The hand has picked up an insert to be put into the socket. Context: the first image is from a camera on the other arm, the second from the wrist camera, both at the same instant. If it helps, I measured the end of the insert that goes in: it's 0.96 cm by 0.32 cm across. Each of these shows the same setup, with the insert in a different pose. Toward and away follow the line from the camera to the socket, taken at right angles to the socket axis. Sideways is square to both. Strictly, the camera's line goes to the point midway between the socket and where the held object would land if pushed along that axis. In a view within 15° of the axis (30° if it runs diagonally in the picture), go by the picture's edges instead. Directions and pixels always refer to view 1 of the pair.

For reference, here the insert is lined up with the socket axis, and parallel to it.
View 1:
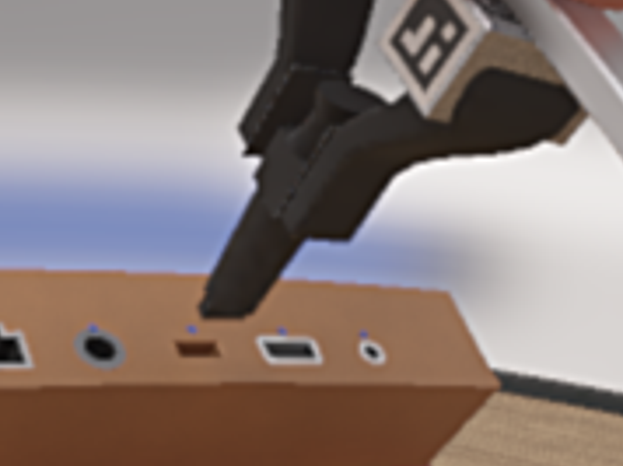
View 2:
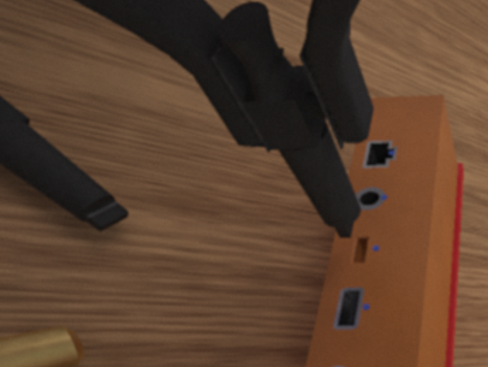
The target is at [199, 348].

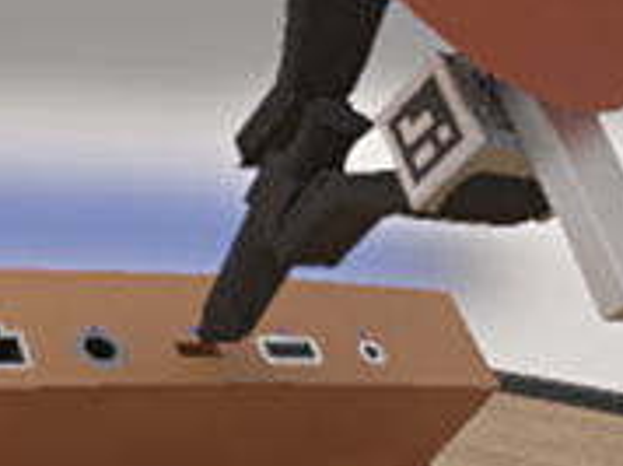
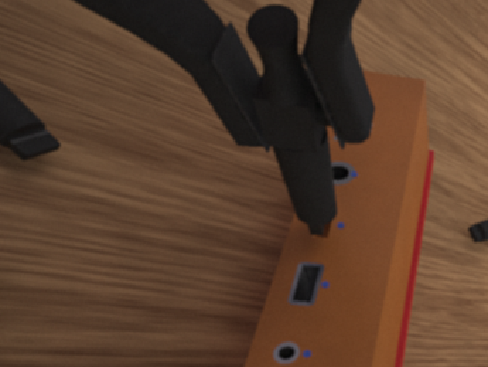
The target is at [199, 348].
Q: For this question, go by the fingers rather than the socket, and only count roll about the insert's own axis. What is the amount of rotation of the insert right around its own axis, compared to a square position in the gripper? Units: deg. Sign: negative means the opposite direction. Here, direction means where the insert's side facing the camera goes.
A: 0
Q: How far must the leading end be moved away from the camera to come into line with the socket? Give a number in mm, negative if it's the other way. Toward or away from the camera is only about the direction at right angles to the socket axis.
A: -1.9
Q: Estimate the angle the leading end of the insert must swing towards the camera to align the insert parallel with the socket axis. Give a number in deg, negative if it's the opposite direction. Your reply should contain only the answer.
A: -3
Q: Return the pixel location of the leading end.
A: [217, 338]

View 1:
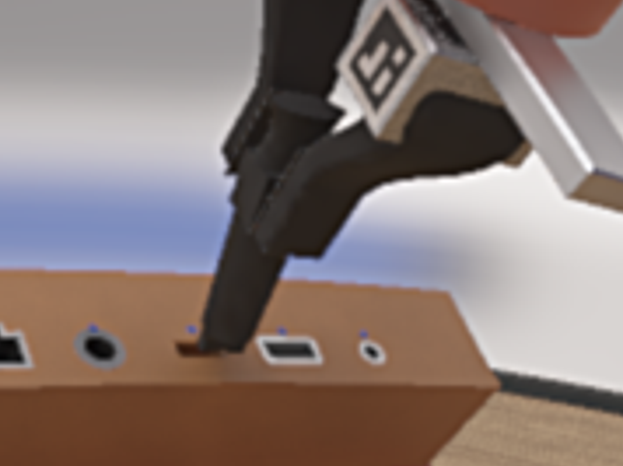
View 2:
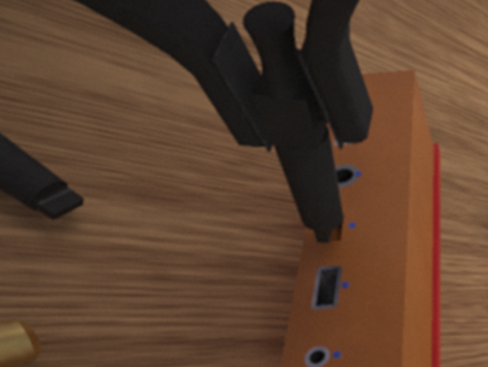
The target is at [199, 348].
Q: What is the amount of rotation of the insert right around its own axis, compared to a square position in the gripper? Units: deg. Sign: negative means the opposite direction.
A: 0
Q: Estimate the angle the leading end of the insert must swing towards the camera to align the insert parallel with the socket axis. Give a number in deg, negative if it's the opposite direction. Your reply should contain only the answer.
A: -5
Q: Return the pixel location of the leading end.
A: [220, 348]

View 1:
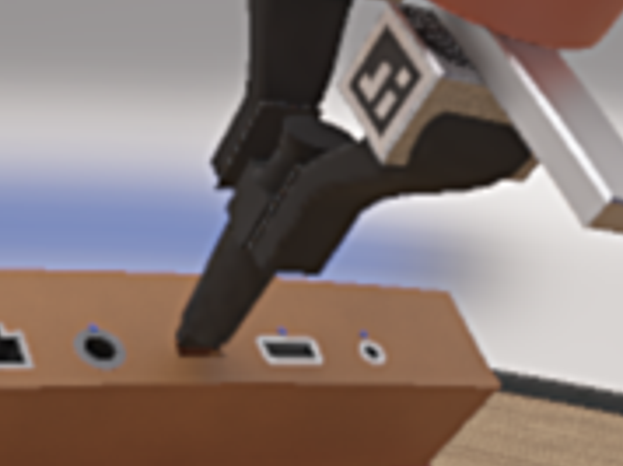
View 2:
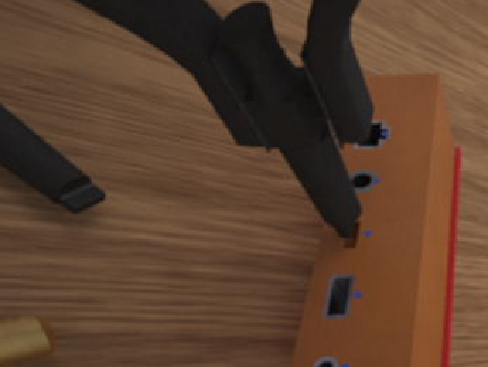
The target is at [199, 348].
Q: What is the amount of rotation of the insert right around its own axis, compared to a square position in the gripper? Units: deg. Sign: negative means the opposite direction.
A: -4
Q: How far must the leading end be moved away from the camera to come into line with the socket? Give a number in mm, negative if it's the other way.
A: +1.0
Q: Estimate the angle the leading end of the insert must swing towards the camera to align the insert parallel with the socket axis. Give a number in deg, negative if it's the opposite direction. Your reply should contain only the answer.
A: +1
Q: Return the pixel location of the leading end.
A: [196, 342]

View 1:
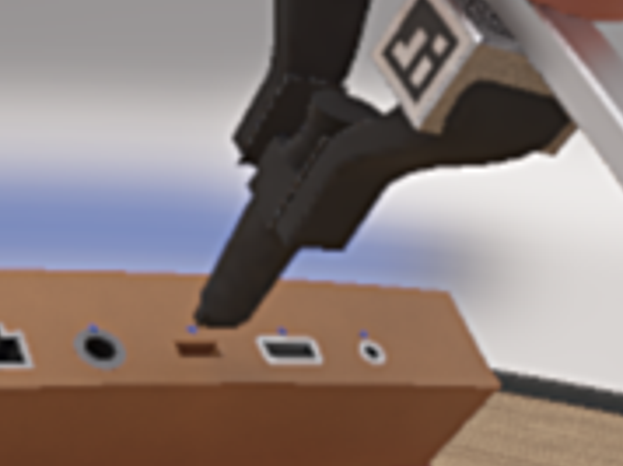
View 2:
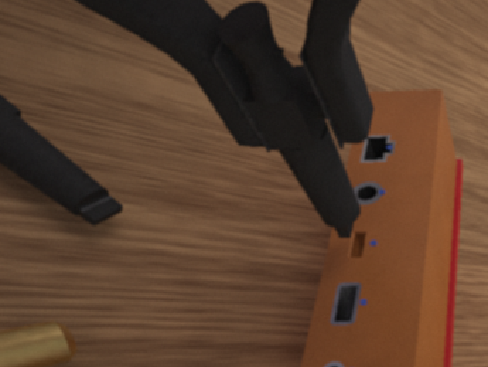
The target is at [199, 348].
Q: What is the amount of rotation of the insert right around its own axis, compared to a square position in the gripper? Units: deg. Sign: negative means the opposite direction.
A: 0
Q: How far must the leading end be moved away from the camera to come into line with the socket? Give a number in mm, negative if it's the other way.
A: 0.0
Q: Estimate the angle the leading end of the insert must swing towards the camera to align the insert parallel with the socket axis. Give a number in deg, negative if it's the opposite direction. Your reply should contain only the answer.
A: 0
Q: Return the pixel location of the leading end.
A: [214, 323]

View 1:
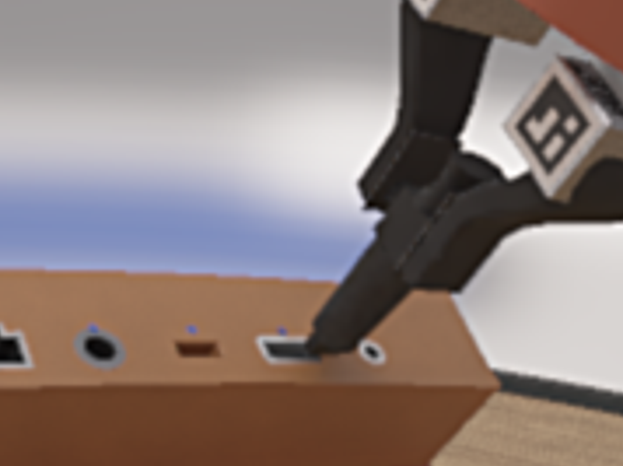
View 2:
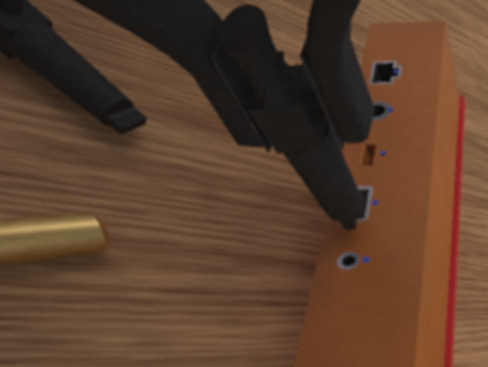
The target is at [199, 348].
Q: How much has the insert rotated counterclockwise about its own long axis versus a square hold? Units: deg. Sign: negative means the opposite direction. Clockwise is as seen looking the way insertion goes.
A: +7
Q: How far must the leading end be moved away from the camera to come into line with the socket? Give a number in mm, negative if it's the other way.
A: -19.7
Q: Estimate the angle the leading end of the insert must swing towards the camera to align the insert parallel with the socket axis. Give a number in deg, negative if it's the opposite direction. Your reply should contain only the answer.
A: -4
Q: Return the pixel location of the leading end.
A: [321, 349]
